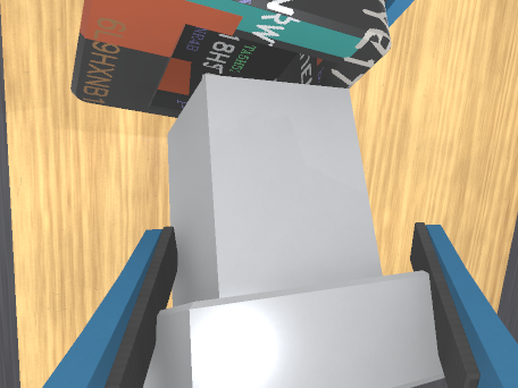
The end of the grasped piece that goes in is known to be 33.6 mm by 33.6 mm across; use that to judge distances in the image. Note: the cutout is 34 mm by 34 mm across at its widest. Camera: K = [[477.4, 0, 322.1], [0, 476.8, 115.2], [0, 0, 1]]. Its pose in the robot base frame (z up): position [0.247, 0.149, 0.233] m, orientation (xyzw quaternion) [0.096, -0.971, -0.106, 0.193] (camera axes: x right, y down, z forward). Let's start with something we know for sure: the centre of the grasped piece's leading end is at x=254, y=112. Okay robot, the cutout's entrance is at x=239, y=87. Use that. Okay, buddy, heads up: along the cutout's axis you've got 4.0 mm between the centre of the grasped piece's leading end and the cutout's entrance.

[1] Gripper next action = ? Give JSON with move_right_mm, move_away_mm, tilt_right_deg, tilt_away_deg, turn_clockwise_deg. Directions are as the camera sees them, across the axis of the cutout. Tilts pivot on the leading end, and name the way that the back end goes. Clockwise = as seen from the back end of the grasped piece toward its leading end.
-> {"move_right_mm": -3.5, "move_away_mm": -4.9, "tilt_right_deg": -5, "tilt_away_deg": -7, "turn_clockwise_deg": 0}
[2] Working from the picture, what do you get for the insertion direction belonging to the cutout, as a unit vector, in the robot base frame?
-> [0.00, -0.74, -0.67]
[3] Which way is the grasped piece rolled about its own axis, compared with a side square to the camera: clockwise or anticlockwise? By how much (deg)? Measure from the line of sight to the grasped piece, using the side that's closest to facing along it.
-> 23 deg clockwise
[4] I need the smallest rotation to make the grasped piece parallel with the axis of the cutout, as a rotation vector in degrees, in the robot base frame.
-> [5, 5, -5]
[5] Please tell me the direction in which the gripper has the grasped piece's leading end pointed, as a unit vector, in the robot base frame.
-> [0.12, -0.79, -0.60]
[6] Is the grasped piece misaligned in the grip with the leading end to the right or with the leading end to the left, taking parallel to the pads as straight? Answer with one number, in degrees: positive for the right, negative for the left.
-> -7
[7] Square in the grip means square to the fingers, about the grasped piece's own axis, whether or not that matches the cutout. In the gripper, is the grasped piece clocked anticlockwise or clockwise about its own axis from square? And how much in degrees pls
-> 26 deg clockwise
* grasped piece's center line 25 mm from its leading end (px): x=264, y=215
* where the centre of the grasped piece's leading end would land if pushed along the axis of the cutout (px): x=254, y=98
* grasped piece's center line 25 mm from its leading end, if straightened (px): x=254, y=212
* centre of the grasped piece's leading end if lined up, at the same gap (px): x=239, y=101
